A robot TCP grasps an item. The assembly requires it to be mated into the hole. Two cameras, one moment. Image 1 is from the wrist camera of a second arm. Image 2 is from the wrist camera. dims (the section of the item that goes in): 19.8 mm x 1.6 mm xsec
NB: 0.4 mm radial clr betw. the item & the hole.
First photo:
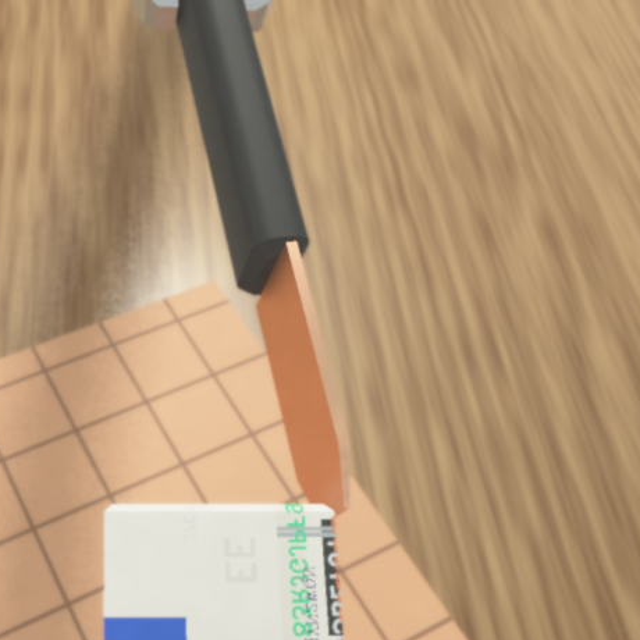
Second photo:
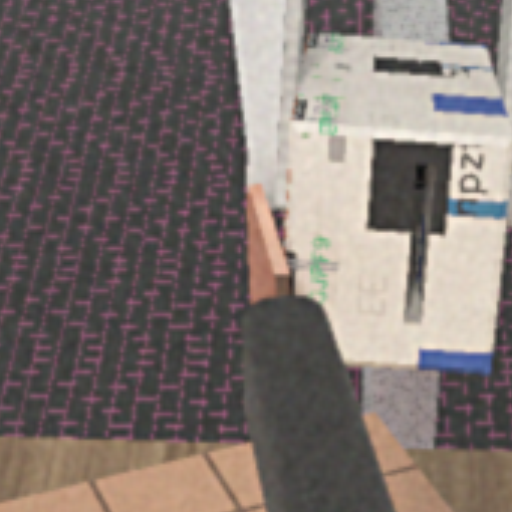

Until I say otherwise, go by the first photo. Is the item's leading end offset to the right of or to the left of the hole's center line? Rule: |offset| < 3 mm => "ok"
Right
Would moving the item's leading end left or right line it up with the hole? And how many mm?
20.9 mm left
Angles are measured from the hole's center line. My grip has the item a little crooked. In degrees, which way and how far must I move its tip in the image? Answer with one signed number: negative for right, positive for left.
9°
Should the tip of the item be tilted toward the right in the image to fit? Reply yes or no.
no
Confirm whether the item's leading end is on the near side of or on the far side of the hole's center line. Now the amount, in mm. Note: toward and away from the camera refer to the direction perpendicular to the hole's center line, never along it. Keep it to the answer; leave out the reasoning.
4.5 mm to the far side
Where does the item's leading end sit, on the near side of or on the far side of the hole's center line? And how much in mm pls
4.5 mm to the far side
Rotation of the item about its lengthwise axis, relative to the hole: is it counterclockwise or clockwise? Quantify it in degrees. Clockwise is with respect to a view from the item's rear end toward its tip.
4° counterclockwise
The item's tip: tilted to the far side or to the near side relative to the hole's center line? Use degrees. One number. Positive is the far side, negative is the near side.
-2
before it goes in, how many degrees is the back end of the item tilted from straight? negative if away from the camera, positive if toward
-2°
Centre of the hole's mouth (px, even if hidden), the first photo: (184, 519)
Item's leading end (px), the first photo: (334, 516)
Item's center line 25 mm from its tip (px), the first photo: (294, 356)
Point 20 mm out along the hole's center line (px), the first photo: (181, 384)
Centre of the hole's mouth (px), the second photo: (419, 245)
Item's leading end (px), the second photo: (251, 241)
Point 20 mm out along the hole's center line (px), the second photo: (422, 291)
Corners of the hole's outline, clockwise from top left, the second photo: (416, 163), (435, 165), (421, 324), (403, 323)
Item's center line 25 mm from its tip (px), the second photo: (271, 313)
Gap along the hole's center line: 0.5 mm
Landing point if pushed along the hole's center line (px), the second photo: (251, 240)
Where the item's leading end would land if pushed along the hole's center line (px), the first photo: (335, 520)
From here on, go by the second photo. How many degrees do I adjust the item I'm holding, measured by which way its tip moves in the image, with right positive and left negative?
9°
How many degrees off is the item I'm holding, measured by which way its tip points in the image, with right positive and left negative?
-9°
